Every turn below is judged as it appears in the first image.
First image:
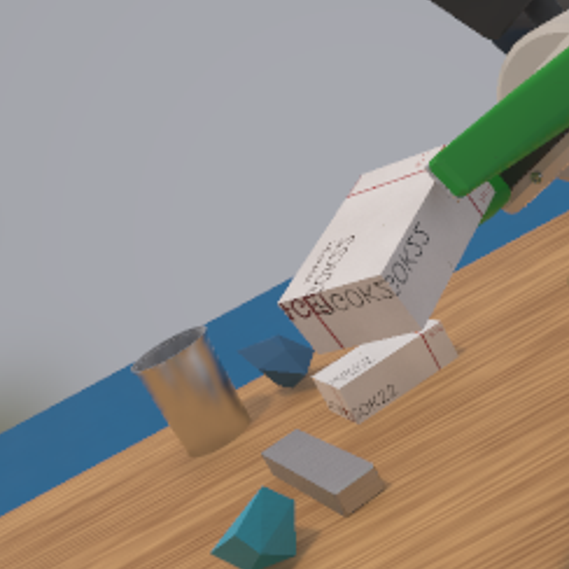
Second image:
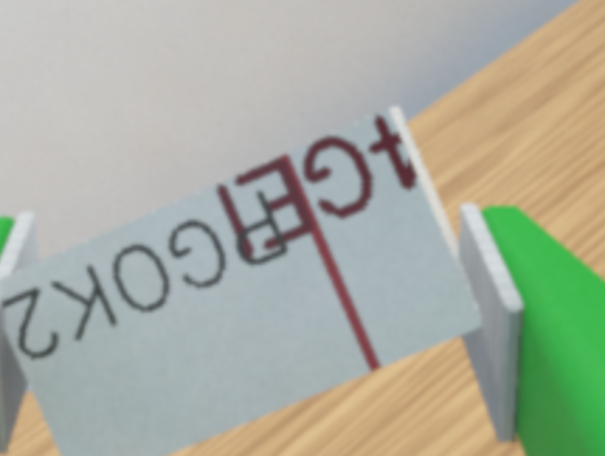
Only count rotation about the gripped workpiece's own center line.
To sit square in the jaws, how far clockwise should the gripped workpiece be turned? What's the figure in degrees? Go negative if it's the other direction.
-22.6

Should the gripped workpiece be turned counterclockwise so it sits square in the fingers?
Yes
